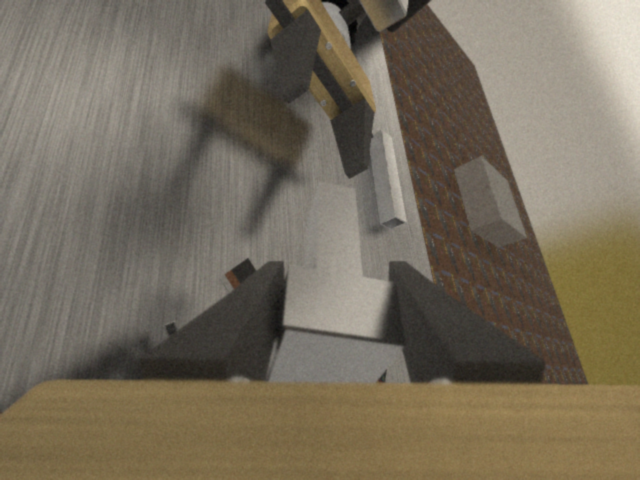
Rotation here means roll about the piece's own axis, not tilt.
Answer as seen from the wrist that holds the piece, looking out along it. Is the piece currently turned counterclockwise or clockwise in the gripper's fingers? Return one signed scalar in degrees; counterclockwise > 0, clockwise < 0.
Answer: -15

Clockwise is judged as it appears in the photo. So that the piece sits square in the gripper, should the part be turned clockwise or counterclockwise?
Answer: Counterclockwise
